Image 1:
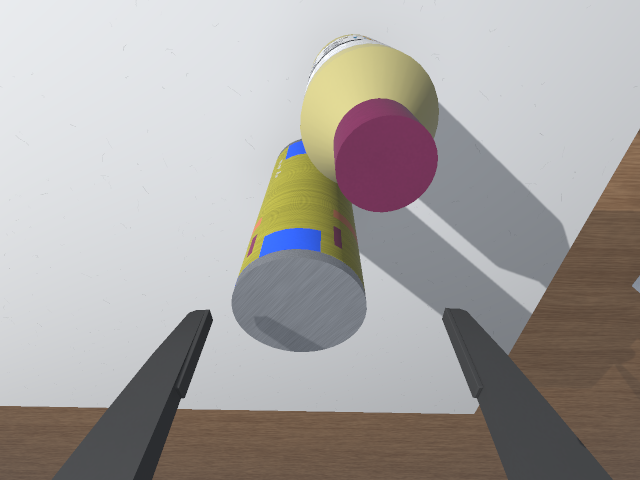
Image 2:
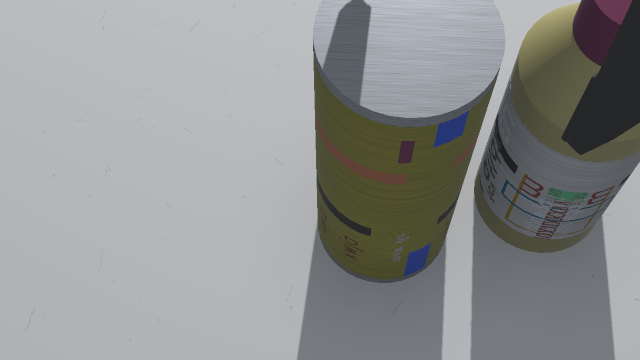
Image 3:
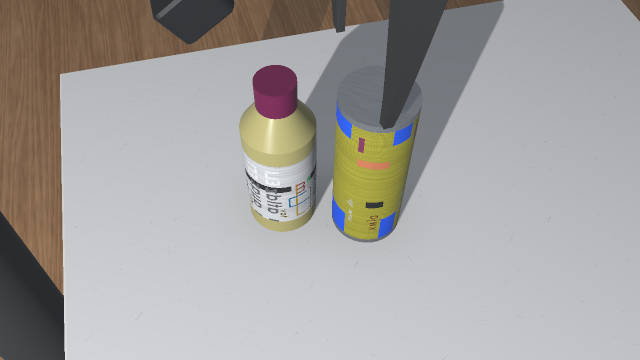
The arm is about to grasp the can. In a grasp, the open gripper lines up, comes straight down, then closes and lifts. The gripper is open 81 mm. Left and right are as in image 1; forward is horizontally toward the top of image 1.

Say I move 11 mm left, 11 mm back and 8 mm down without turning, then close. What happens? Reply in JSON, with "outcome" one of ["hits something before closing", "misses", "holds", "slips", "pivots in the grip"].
{"outcome": "misses"}

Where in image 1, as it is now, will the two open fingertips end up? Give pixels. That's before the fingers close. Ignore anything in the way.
[195, 317] and [403, 316]

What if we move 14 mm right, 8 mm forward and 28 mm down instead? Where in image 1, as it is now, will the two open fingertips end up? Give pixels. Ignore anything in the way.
[262, 250] and [461, 248]

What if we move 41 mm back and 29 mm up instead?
[210, 458] and [442, 458]

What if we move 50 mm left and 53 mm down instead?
[142, 230] and [307, 228]

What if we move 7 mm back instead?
[215, 328] and [438, 326]

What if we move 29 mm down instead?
[231, 262] and [421, 260]

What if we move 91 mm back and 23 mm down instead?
[254, 391] and [395, 390]

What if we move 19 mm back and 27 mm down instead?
[237, 297] and [415, 296]

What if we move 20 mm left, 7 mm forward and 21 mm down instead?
[172, 262] and [377, 260]
